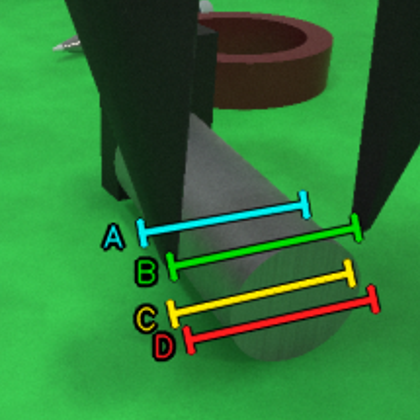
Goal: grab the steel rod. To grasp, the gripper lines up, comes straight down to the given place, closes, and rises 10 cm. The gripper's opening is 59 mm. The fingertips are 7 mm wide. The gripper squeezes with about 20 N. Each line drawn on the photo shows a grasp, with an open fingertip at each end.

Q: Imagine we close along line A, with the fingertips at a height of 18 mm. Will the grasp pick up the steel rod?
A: Yes
